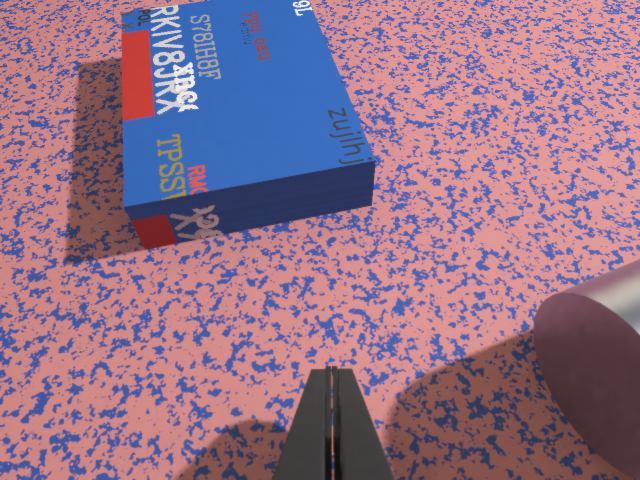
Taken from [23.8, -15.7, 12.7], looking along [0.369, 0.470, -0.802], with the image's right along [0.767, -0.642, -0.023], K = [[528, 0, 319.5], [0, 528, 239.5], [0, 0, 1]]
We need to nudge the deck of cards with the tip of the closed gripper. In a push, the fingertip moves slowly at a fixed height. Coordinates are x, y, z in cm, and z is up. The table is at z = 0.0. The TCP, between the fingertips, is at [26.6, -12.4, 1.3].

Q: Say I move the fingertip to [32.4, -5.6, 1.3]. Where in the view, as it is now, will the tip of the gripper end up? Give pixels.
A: [331, 119]

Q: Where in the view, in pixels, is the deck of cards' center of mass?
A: [235, 100]

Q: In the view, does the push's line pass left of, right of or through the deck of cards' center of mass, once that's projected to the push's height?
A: Right of it

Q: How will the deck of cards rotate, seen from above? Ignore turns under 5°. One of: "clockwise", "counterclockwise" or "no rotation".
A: counterclockwise

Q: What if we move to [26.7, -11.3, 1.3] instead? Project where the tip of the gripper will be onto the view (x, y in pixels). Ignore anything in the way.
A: [304, 351]

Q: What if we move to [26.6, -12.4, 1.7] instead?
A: [331, 384]

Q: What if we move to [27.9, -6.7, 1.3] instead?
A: [234, 211]
